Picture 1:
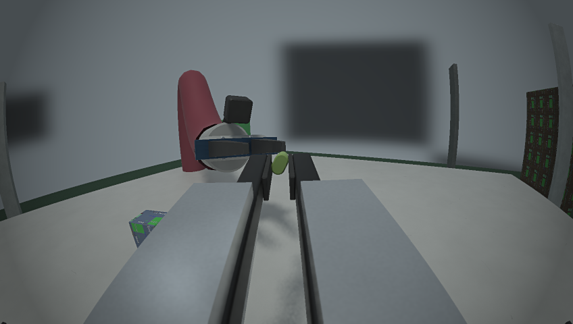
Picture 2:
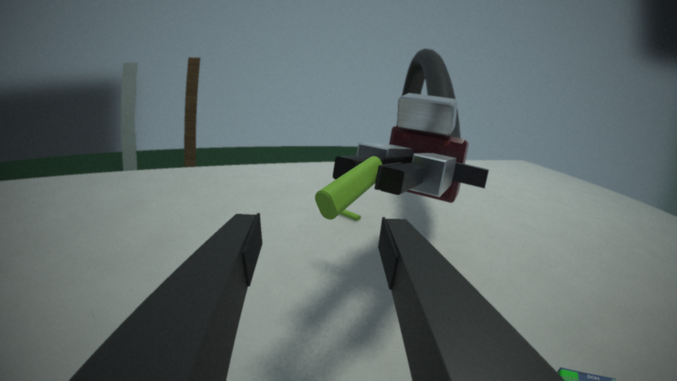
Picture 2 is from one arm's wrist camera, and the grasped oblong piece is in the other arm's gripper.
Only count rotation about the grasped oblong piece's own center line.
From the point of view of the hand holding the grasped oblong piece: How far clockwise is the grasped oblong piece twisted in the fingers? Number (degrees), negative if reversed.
28

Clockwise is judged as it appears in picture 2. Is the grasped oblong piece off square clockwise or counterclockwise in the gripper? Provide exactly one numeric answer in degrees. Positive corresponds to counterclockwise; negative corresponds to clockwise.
28

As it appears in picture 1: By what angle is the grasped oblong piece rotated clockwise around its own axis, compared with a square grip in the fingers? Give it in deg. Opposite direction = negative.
28

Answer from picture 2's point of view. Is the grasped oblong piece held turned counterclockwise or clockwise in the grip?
counterclockwise
